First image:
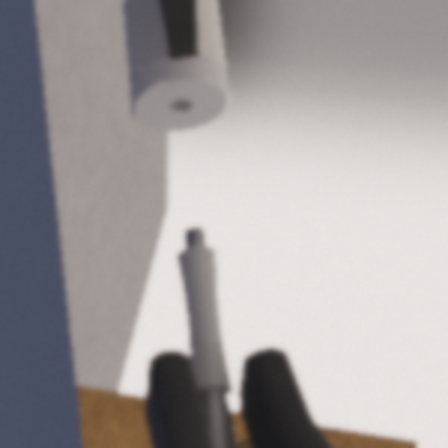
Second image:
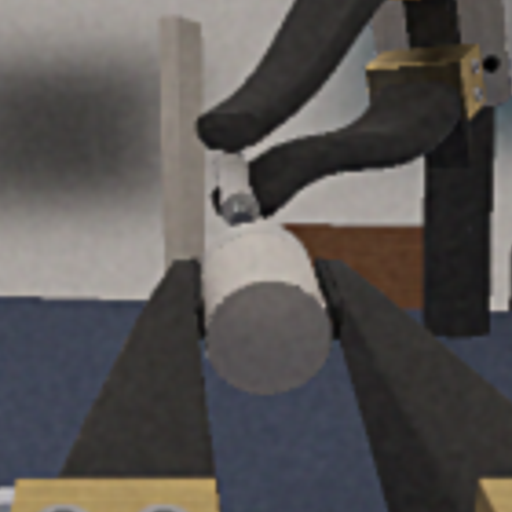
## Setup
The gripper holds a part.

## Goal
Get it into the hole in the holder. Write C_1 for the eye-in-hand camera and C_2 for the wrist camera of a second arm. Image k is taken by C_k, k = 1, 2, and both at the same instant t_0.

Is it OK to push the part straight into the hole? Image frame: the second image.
Yes. It's lined up and straight, so slide it straight in.
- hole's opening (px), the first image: (180, 106)
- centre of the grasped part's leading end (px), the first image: (193, 230)
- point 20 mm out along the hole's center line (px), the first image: (190, 200)
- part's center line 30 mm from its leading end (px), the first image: (211, 390)
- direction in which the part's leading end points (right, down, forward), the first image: [-0.03, -0.92, 0.40]
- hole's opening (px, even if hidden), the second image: (254, 274)
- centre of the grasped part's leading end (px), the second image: (242, 218)
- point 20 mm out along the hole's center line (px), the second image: (244, 230)
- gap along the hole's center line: 26.1 mm
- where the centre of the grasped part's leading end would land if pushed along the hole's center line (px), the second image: (254, 273)
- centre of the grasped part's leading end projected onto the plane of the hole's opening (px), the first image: (180, 106)
